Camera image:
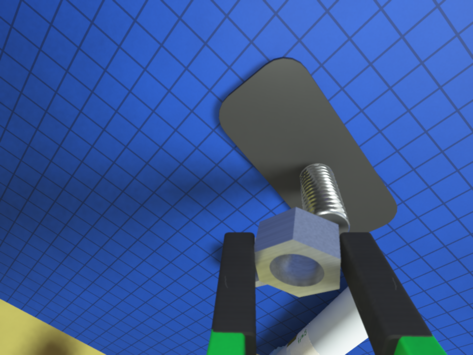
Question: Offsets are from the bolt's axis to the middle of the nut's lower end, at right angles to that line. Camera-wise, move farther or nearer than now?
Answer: Farther

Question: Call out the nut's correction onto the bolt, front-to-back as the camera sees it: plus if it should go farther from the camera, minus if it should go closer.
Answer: +2.8 mm

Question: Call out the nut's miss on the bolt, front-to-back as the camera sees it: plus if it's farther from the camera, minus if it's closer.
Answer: -2.8 mm

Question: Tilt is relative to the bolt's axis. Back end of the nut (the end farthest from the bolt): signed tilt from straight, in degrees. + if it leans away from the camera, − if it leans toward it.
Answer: 5°

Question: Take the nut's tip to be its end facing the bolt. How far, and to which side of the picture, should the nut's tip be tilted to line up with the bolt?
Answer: 7° to the left

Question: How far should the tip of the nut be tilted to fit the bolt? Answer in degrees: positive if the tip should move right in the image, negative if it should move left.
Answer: -7°

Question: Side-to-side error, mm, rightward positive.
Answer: -10.2 mm
